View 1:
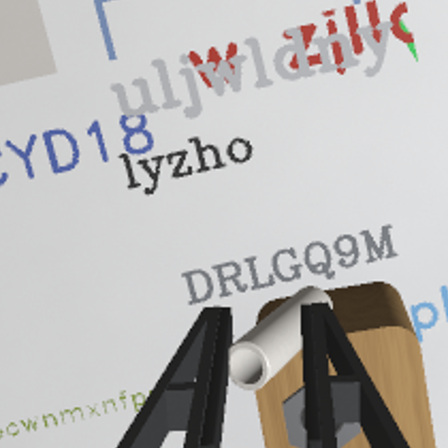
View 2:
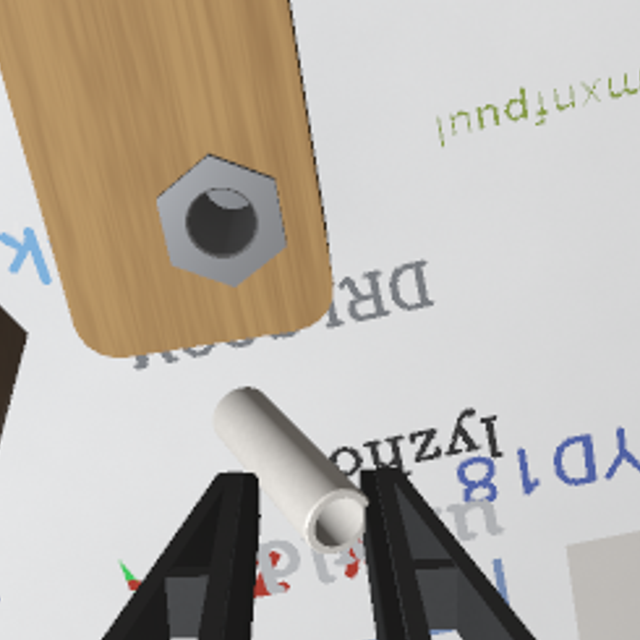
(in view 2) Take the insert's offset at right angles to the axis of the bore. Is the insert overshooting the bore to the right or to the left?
right
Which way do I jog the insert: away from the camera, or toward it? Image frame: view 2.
toward
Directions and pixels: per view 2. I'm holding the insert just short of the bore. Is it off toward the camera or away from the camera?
It's off away from the camera.
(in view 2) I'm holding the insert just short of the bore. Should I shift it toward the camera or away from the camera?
I should shift it toward the camera.
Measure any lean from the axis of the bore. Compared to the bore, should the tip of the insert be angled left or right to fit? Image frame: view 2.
Right.
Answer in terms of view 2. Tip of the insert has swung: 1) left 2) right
1
